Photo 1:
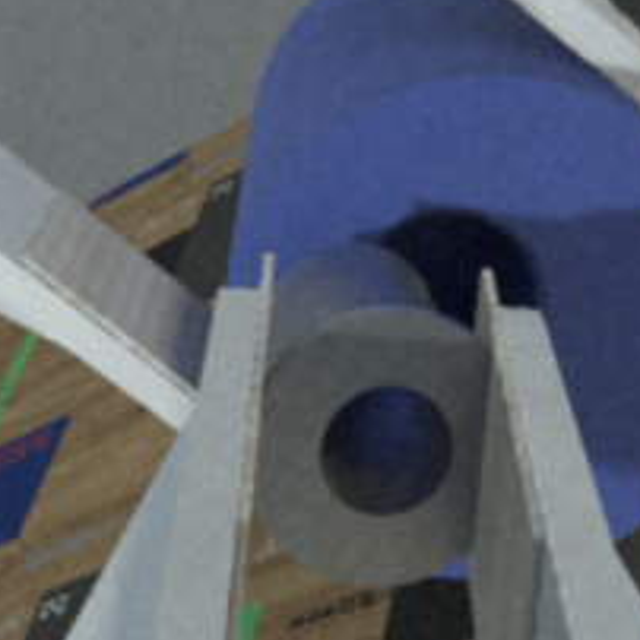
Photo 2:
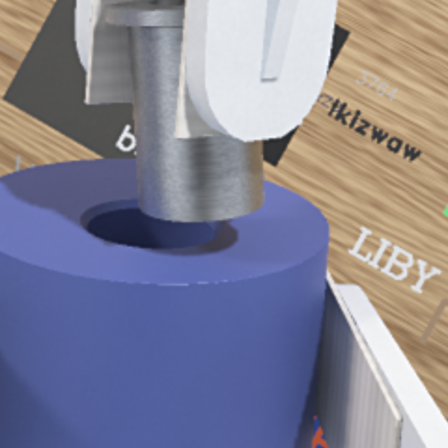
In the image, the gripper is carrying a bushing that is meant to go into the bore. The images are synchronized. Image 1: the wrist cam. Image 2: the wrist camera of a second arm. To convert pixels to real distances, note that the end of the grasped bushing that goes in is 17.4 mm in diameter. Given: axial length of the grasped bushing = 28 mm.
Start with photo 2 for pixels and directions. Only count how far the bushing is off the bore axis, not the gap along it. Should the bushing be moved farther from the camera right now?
Yes
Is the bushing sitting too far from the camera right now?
No
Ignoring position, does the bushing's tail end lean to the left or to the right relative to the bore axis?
left
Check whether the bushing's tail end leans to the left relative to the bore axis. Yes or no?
yes
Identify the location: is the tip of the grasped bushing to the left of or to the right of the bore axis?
right
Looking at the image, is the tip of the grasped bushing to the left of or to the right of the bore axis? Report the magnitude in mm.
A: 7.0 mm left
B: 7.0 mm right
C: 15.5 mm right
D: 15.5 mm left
B
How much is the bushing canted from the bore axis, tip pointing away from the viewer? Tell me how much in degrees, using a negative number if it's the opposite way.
-2
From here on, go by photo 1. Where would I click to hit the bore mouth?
[447, 304]
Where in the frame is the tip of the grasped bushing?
[348, 328]
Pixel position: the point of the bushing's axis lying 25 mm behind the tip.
[381, 435]
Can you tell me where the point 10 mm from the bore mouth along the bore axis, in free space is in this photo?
[453, 346]
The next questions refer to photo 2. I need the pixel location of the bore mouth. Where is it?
[151, 222]
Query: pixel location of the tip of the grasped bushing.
[202, 202]
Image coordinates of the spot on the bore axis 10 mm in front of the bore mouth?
[155, 156]
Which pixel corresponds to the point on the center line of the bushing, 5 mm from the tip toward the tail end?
[200, 167]
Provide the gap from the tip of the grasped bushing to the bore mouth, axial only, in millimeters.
6.0 mm
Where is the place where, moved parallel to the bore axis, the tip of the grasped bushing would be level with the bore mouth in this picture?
[199, 243]
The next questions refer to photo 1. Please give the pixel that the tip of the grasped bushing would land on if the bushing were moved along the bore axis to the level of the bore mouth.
[347, 303]
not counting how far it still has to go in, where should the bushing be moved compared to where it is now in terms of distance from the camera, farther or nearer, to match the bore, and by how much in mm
farther, 1.2 mm
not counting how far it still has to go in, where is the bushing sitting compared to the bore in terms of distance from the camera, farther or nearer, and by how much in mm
nearer, 1.2 mm
